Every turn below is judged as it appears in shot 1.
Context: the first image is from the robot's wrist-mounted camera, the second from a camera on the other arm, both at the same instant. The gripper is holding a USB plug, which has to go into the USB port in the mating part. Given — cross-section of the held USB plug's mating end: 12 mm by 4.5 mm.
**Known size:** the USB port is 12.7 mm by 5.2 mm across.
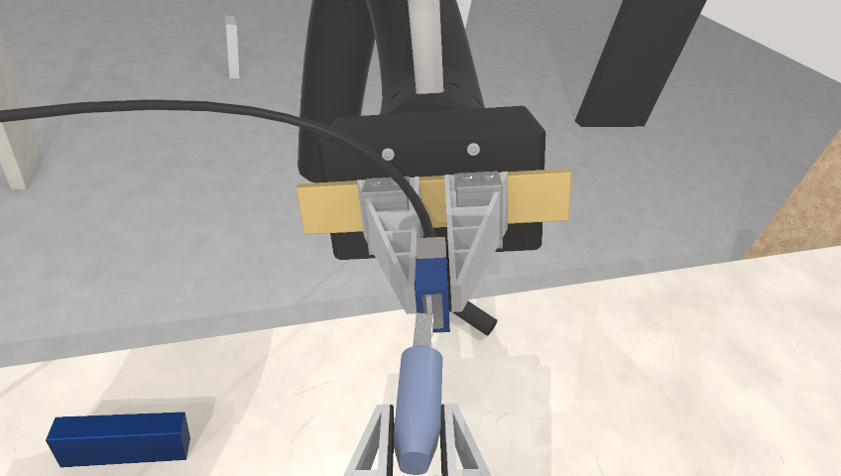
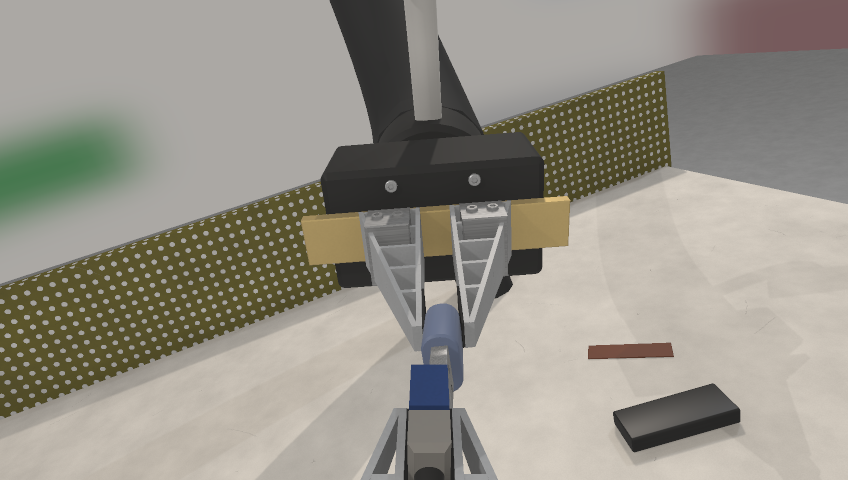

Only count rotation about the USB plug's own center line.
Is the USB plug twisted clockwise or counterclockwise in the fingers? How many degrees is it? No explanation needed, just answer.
4° clockwise

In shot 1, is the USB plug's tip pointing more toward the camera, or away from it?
Away

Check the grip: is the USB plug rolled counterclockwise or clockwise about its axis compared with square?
Clockwise
